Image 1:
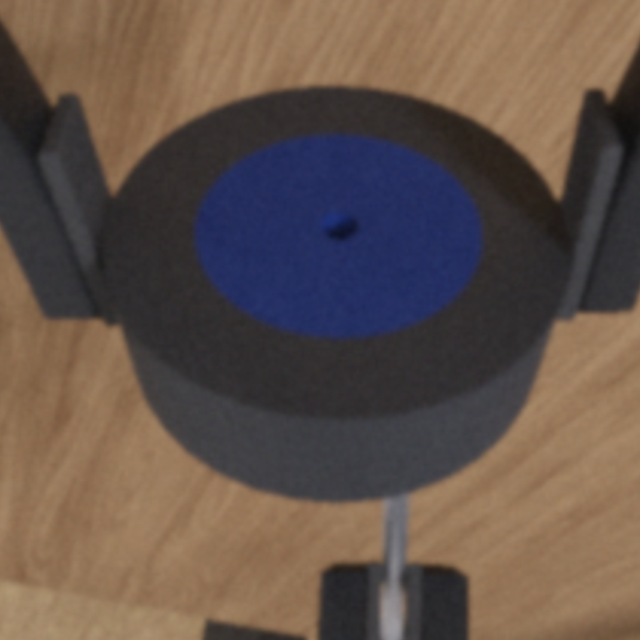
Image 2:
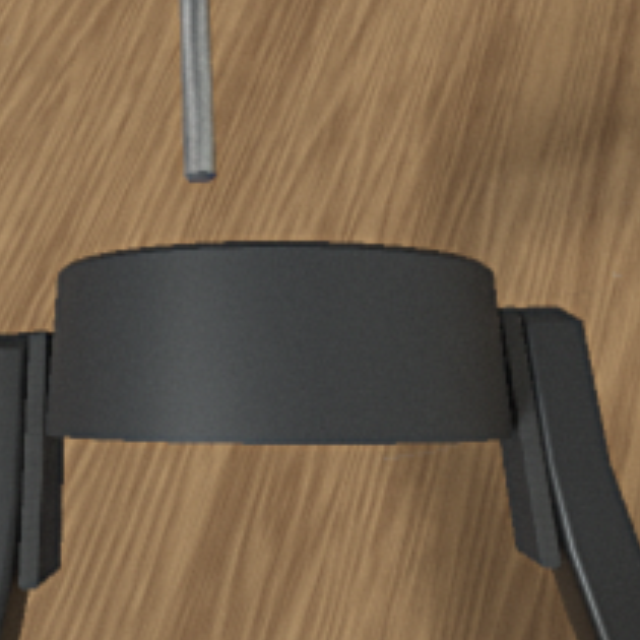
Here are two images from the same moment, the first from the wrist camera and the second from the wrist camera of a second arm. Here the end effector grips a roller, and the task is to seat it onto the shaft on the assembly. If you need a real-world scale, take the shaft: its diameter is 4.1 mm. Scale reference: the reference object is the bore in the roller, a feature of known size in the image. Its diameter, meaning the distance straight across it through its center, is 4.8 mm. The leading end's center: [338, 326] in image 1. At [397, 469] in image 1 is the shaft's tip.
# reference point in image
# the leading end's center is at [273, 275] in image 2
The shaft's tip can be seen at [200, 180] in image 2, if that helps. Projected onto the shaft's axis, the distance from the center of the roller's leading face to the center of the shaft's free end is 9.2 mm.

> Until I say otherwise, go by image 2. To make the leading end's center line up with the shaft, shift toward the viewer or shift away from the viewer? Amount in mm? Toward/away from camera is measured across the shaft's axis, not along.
17.9 mm toward
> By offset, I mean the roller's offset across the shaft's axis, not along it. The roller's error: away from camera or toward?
Away from the camera.
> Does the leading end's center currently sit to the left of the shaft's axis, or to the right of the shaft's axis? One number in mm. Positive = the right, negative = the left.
8.7
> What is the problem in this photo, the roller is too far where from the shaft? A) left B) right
B
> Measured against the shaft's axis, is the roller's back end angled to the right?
No
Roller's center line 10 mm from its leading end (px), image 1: [339, 278]
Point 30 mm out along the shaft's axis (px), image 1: [402, 331]
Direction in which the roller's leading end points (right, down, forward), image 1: [-0.05, 0.58, 0.81]
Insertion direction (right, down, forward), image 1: [0.00, 0.58, 0.81]
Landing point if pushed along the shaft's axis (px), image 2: [268, 207]
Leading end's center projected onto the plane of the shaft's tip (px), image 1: [340, 365]
